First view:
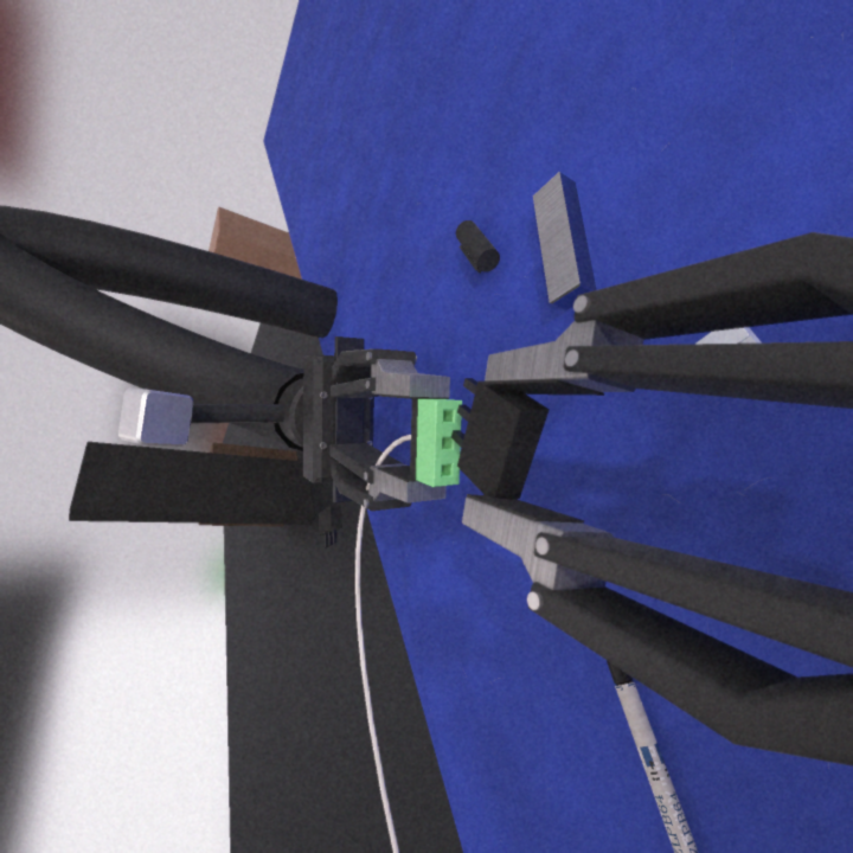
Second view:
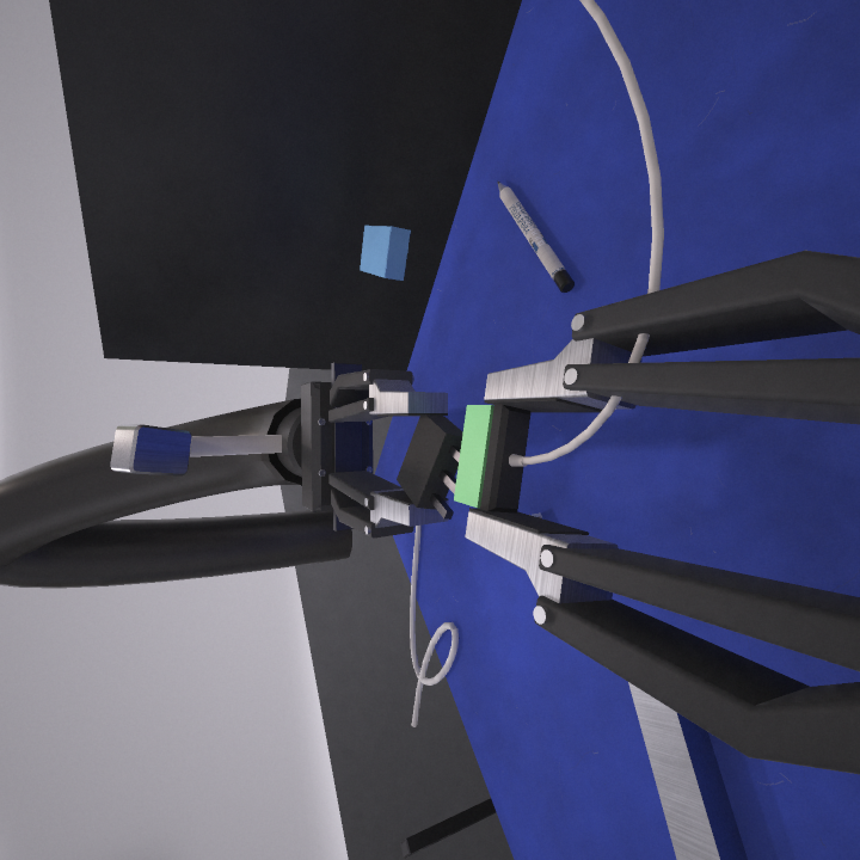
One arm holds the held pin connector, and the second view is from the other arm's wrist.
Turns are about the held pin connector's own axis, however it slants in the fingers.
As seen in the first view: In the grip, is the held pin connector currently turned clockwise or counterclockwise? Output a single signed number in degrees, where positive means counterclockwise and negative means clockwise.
11.7
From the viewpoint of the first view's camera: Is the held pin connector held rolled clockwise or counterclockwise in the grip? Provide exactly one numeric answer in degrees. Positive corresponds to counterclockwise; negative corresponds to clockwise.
11.7
